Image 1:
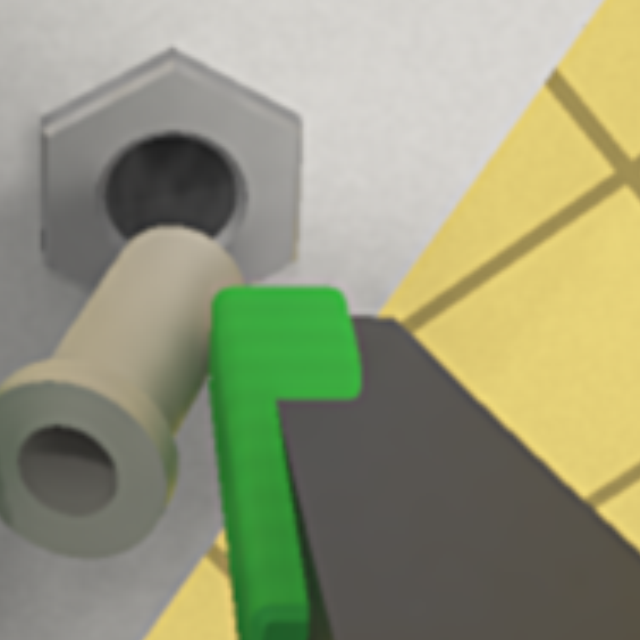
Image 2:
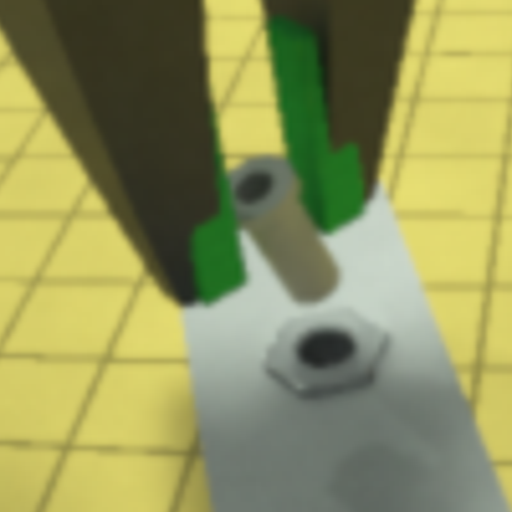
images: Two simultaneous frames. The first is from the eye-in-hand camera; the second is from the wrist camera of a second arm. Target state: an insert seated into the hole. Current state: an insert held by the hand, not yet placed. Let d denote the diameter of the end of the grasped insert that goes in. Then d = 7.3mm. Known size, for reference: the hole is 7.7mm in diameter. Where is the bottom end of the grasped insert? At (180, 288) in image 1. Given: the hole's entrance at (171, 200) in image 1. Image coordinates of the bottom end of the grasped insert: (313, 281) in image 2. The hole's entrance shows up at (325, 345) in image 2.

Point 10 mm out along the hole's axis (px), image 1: (179, 284)
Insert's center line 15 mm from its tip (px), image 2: (266, 206)
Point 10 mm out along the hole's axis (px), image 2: (315, 284)
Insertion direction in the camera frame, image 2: [0.05, 0.82, 0.57]
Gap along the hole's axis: 10.6 mm
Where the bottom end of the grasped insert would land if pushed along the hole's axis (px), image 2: (325, 345)
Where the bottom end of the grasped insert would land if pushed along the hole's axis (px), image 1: (170, 198)
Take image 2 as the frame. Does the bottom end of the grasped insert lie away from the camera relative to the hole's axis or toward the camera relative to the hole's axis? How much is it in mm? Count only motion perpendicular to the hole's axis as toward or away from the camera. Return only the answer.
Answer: Away, 0.1 mm
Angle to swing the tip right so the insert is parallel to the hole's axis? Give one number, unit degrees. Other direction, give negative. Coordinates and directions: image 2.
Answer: -16
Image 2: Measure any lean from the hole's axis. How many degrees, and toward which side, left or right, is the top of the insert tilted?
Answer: 16 degrees, left
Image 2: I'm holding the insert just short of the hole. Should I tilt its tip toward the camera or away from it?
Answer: Toward the camera.
